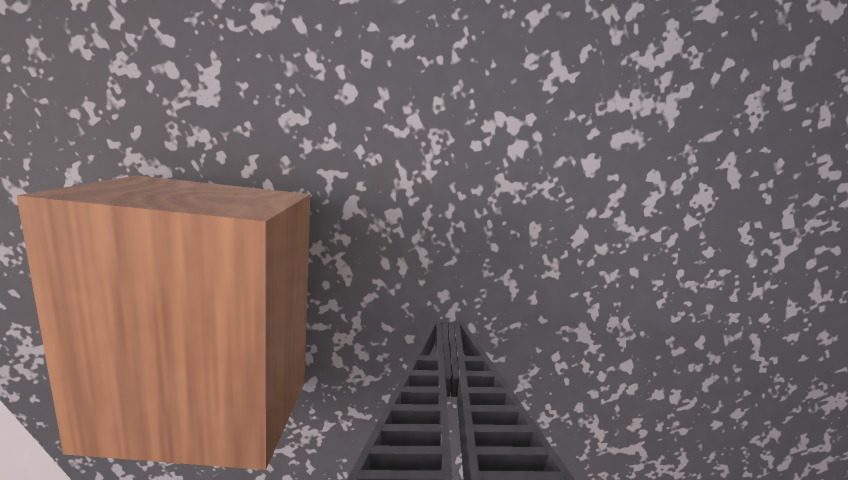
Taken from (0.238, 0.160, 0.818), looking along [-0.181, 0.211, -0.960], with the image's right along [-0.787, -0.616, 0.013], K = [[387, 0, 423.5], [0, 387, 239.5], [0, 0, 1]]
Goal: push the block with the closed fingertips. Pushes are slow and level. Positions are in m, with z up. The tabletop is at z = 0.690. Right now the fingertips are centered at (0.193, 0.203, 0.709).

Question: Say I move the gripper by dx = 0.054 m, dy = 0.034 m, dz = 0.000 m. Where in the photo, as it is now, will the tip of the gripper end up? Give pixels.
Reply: (241, 313)

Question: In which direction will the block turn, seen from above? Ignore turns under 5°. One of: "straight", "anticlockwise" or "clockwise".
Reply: straight
